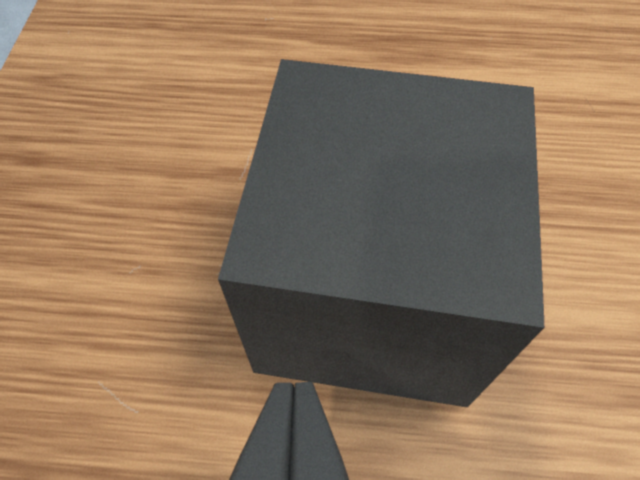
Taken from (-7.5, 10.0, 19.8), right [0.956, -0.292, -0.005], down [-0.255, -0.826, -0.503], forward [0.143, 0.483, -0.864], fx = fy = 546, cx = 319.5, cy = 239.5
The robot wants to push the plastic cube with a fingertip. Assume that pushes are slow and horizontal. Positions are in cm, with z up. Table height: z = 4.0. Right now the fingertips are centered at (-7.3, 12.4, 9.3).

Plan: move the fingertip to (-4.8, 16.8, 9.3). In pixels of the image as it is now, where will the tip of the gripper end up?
(350, 195)

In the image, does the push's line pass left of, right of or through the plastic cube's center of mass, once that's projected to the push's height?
Left of it

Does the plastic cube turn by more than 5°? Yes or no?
Yes
